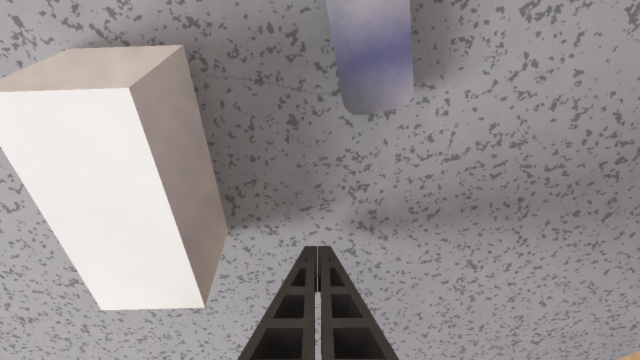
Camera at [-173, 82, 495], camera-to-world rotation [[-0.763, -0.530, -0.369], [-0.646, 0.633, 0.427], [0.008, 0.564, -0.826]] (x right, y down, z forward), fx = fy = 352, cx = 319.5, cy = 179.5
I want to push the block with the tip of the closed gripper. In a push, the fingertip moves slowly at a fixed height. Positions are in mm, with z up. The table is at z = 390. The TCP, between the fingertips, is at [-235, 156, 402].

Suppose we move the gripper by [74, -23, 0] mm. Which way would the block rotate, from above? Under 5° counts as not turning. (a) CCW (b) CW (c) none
a
